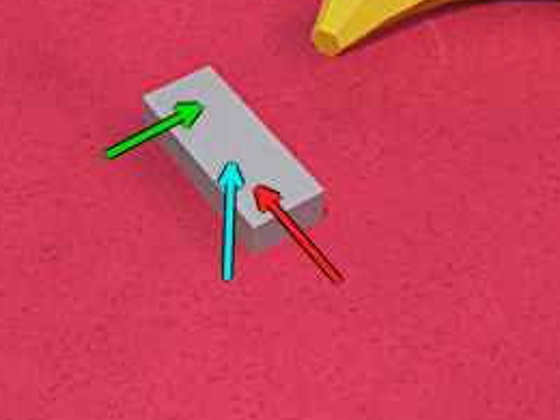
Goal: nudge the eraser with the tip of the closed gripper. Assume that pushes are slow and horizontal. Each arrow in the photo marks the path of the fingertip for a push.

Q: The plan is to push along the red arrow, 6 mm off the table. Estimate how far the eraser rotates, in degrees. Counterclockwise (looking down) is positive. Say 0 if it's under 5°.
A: 0
